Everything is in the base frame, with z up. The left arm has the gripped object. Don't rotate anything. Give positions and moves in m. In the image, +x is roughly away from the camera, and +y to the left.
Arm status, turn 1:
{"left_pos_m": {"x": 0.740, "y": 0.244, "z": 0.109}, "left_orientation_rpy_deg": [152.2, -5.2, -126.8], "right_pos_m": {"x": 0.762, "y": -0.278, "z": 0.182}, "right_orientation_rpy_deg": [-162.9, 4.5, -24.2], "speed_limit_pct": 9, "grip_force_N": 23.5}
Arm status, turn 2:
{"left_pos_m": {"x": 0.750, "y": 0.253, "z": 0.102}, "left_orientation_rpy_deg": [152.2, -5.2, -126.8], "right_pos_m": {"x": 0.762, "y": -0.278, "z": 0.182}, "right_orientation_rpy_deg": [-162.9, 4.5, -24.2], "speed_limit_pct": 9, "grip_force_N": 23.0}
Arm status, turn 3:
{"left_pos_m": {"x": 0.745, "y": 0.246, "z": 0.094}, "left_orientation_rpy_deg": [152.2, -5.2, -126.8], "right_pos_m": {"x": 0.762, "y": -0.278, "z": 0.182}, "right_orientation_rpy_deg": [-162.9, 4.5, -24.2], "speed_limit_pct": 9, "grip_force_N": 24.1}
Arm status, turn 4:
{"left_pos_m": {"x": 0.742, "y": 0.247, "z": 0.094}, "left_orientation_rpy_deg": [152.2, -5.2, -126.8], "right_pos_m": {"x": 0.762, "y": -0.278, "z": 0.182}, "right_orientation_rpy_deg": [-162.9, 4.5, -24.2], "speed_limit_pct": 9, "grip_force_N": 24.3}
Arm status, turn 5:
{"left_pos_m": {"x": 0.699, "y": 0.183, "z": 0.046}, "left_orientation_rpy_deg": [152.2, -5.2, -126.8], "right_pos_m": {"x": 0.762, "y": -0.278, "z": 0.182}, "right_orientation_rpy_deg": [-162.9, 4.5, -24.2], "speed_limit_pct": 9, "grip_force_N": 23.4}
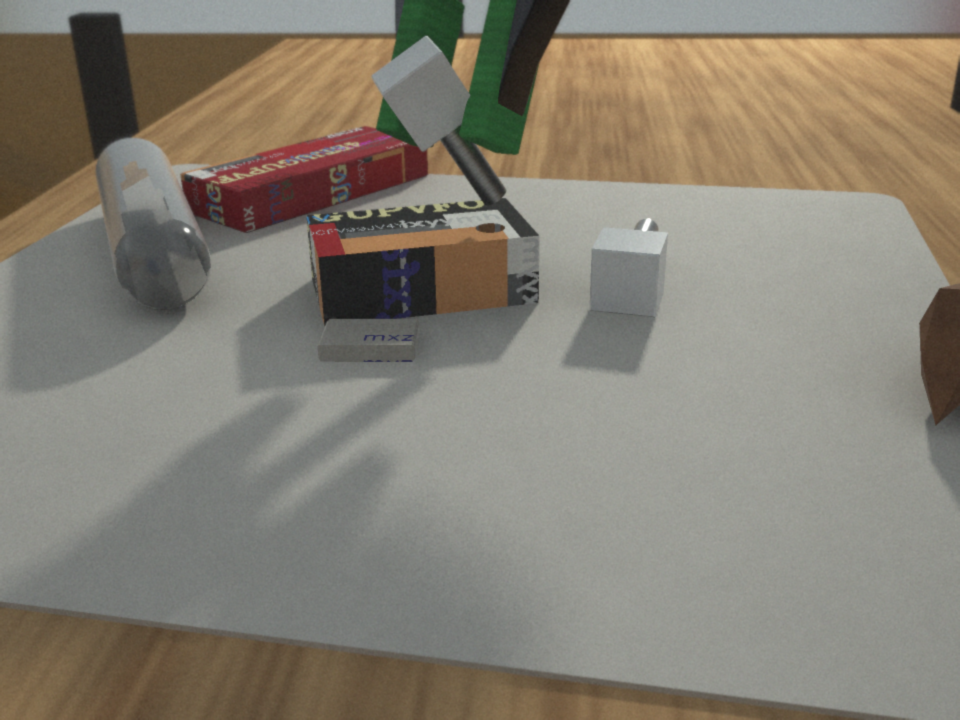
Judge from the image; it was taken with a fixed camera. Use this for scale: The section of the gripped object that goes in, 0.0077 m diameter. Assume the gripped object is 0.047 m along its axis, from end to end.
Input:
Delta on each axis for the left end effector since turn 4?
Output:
{"x": -0.043, "y": -0.064, "z": -0.048}

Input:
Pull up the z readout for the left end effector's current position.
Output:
0.046

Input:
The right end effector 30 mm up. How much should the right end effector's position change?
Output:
{"x": 0.000, "y": 0.000, "z": 0.030}
